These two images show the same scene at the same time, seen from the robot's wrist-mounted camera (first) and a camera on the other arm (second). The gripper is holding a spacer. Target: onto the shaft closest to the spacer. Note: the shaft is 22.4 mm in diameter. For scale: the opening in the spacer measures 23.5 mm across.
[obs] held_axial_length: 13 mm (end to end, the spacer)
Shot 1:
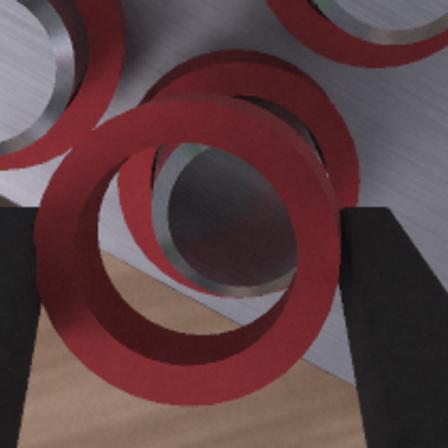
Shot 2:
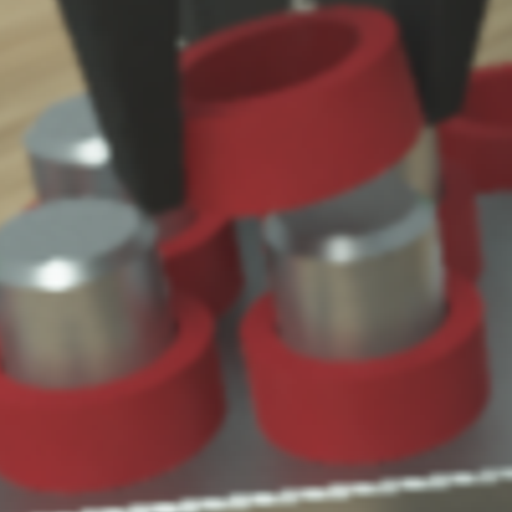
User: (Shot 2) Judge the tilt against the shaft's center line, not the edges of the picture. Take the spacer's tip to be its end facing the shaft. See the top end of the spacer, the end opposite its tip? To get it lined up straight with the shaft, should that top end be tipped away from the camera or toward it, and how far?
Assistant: Toward the camera, 2 degrees.
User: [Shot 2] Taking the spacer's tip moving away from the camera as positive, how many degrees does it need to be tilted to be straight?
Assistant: 2°
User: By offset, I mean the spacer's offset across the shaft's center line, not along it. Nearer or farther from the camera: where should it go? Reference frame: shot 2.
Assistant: farther
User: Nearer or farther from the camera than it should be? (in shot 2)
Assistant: nearer
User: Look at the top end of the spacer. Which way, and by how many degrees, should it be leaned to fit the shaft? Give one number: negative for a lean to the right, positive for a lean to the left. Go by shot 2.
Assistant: -9°
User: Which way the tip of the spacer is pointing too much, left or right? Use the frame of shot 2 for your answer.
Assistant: It points too much to the right.
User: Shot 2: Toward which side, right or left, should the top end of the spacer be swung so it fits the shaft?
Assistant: right
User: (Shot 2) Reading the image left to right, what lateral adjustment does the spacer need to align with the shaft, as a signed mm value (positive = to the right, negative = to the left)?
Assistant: +5 mm
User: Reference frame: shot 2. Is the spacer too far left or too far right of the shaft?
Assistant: left
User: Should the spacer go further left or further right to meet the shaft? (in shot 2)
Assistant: right
